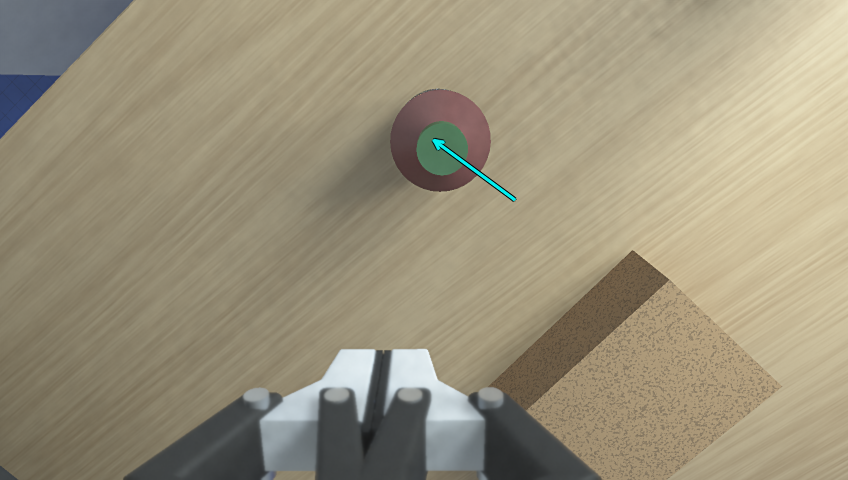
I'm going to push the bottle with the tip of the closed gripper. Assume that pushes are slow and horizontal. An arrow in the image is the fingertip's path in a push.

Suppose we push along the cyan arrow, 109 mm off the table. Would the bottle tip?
Yes.
